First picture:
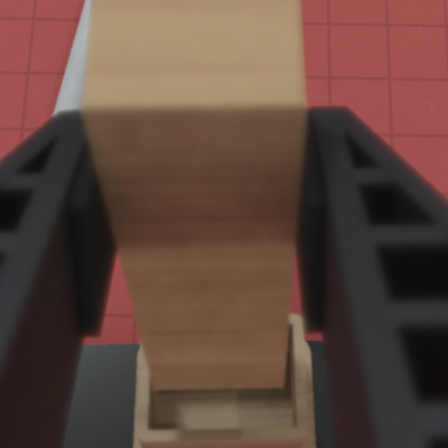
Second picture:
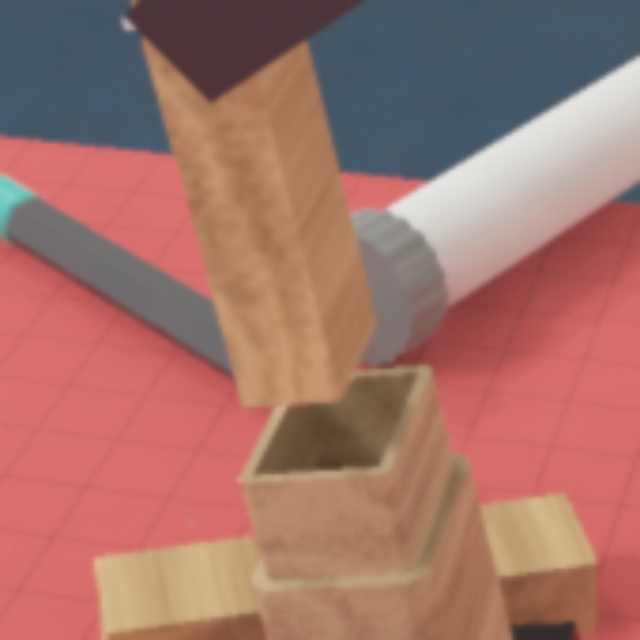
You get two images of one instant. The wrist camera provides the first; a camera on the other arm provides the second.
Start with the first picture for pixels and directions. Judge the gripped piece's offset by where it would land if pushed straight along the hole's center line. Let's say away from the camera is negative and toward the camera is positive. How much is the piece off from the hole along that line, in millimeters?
-1.4 mm

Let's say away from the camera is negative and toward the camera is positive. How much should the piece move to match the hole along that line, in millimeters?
+1.4 mm
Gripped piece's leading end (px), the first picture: x=219, y=347
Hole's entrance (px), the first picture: x=222, y=375
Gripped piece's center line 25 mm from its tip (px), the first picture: x=213, y=278
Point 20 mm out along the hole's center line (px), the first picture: x=219, y=327
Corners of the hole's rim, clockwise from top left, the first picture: x=151, y=325, x=292, y=323, x=297, y=427, x=147, y=430
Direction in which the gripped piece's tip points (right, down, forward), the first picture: [-0.01, 0.54, 0.84]
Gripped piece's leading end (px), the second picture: x=312, y=366
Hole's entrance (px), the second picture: x=337, y=422
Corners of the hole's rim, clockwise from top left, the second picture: x=299, y=381, x=419, y=372, x=379, y=467, x=252, y=475
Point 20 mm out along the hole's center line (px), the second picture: x=302, y=286
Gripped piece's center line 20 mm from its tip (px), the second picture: x=275, y=228
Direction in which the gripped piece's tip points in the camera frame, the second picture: [0.21, 0.91, 0.36]
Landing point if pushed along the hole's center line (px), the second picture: x=327, y=424
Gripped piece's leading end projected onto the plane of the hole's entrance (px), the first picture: x=220, y=366

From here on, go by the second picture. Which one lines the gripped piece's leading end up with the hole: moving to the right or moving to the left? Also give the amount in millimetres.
1.4 mm right
